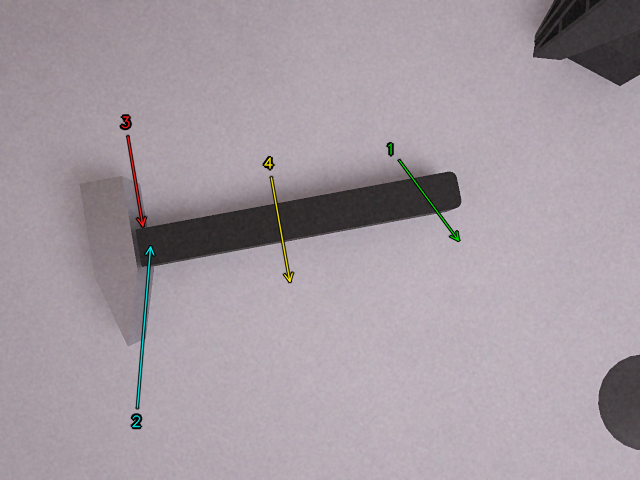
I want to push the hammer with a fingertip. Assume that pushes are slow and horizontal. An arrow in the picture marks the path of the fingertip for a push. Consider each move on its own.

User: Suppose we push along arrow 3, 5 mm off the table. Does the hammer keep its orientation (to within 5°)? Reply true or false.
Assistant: true

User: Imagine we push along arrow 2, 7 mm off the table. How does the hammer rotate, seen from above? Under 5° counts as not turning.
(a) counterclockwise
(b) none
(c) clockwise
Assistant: b
